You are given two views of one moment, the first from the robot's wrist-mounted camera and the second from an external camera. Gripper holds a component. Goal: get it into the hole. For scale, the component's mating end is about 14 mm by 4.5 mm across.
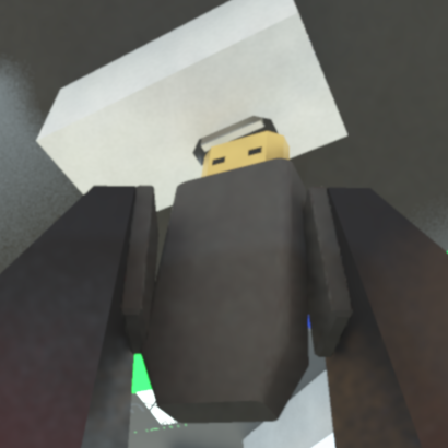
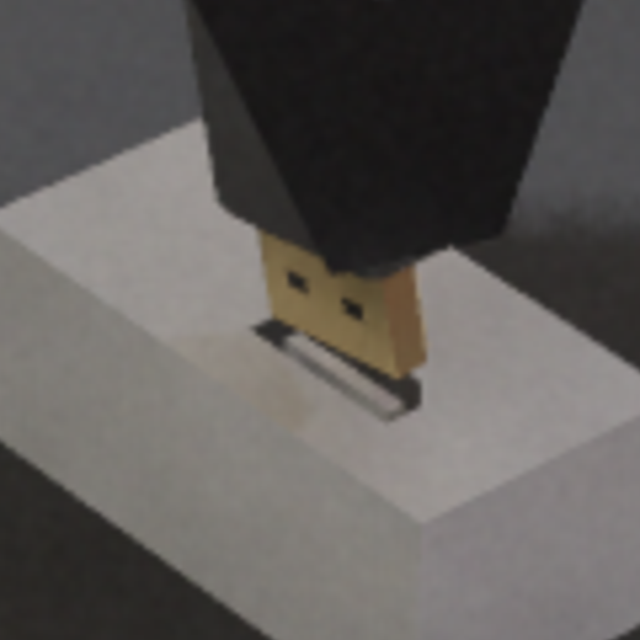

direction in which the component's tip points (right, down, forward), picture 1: [0.14, -0.73, 0.67]

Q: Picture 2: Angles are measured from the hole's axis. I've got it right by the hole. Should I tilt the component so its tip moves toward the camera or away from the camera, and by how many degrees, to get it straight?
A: Tip away from the camera, 5°

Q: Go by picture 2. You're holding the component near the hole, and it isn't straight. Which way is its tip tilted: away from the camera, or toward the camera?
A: toward
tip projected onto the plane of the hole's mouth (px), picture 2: (357, 376)
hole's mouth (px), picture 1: (232, 139)
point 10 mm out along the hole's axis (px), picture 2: (348, 242)
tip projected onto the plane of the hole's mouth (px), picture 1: (242, 136)

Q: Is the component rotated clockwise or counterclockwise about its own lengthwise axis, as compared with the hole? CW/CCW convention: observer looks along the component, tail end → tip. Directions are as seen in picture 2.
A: clockwise

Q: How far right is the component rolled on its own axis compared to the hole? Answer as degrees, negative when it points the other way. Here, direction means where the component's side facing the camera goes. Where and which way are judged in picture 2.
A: -2

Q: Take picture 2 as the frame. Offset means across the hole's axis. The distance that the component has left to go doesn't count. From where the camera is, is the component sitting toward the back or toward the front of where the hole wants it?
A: front

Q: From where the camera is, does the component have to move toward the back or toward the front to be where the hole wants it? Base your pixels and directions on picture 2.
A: back
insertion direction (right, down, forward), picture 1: [0.01, -0.63, 0.77]

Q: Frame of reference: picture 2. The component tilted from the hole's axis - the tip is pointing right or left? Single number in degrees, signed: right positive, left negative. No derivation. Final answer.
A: 9

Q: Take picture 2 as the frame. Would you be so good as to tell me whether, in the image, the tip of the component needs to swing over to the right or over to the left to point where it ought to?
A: It needs to swing 9° over to the left.
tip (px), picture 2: (359, 336)
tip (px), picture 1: (244, 147)
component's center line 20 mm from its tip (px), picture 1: (233, 246)
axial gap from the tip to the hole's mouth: 3.3 mm
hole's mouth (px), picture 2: (344, 362)
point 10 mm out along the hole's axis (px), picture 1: (234, 175)

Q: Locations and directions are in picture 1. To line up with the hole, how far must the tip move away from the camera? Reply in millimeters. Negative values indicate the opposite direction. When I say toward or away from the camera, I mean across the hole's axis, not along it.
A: 0.3
